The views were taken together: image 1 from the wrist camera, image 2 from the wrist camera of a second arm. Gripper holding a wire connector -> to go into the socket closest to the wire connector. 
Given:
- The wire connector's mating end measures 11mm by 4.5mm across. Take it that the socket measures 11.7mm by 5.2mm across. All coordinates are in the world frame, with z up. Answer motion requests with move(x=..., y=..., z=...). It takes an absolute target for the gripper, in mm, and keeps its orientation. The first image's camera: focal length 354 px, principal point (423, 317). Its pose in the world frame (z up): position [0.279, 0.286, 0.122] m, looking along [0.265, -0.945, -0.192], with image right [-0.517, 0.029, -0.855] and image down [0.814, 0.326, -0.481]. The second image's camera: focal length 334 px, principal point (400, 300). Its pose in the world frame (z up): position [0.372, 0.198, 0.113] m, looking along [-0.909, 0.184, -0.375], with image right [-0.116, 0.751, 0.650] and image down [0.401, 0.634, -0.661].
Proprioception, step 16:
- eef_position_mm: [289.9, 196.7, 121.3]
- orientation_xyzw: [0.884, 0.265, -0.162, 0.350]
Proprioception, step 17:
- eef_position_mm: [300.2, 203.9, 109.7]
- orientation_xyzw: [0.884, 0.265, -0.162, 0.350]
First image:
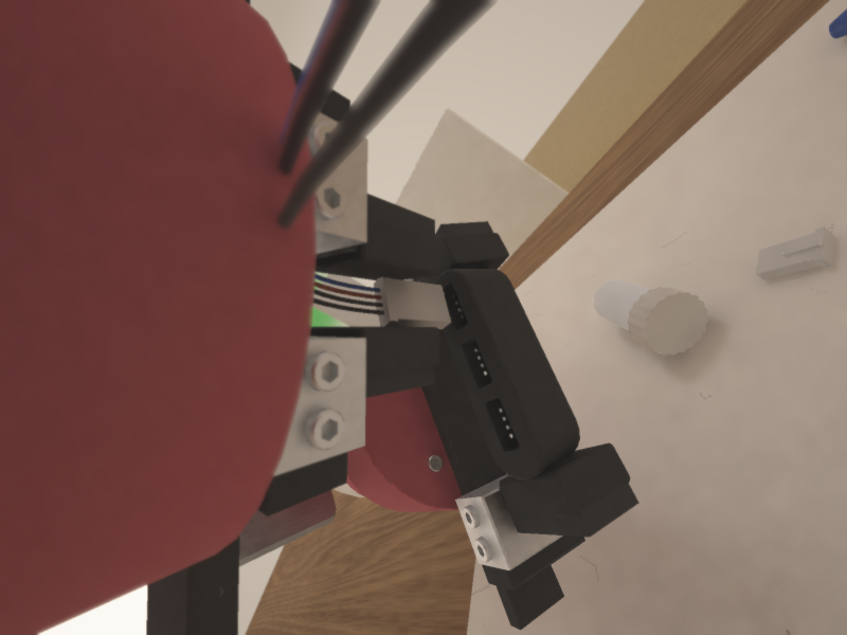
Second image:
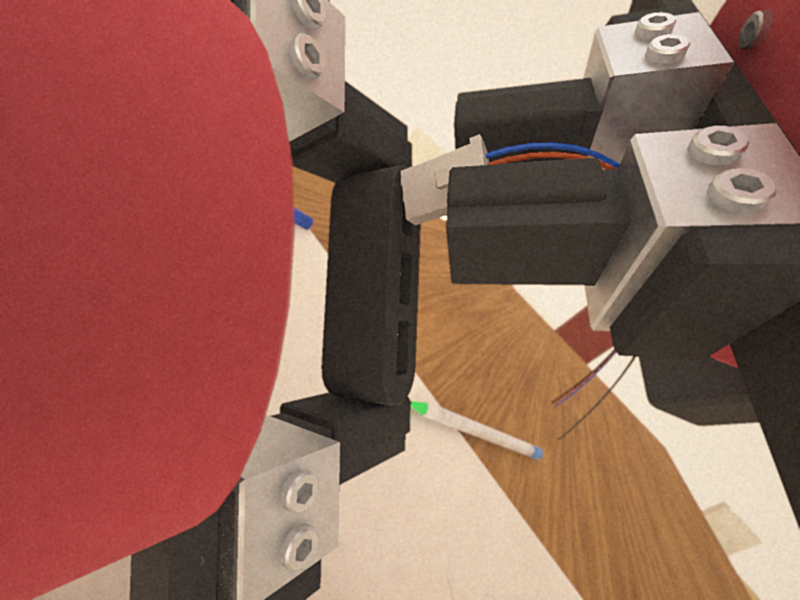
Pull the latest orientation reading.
[0.884, 0.265, -0.162, 0.350]
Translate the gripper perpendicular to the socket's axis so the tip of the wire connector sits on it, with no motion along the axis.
move(x=298.6, y=206.3, z=108.5)
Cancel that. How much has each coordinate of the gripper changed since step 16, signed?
[10.3, 7.2, -11.6]
